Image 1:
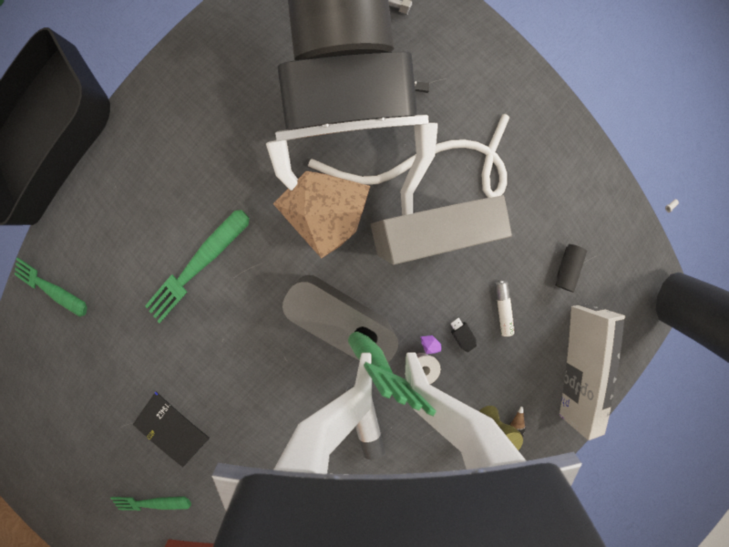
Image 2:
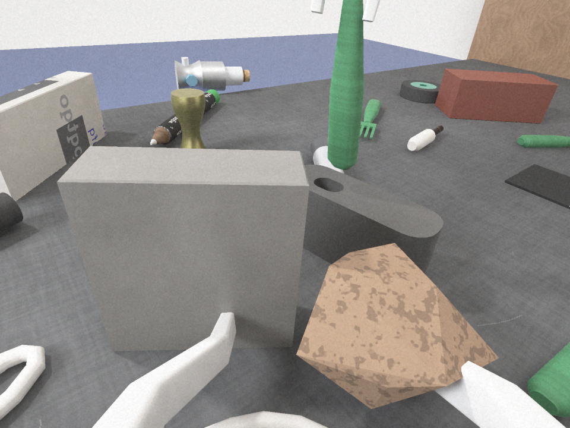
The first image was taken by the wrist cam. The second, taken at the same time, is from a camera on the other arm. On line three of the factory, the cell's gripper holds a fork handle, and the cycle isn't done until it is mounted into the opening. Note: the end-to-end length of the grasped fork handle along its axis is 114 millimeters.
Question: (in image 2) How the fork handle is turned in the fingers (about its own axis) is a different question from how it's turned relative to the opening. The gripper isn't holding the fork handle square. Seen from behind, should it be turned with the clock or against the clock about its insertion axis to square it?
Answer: It should be turned against the clock.

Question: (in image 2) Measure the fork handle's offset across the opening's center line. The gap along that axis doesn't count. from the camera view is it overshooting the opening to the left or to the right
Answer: to the right

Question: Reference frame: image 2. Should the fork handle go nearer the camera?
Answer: No

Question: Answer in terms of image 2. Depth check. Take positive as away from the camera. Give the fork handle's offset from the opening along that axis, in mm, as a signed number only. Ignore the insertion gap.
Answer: -1.2

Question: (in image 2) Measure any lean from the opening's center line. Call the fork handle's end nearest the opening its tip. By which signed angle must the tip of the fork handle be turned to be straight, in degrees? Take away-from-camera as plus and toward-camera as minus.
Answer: -8°

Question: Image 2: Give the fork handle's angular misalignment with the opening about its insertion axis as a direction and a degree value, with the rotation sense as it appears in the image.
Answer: anticlockwise 4 deg

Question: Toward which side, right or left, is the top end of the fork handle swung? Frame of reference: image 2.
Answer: left
